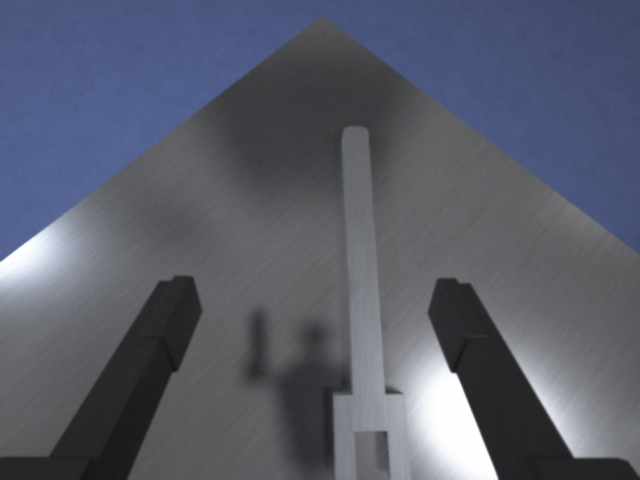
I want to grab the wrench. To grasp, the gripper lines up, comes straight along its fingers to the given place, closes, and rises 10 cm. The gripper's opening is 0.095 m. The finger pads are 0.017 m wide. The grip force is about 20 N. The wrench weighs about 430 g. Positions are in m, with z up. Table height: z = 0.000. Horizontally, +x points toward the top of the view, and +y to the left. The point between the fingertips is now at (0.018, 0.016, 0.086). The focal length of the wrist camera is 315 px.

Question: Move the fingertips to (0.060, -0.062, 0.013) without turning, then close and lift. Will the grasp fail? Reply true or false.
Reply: true
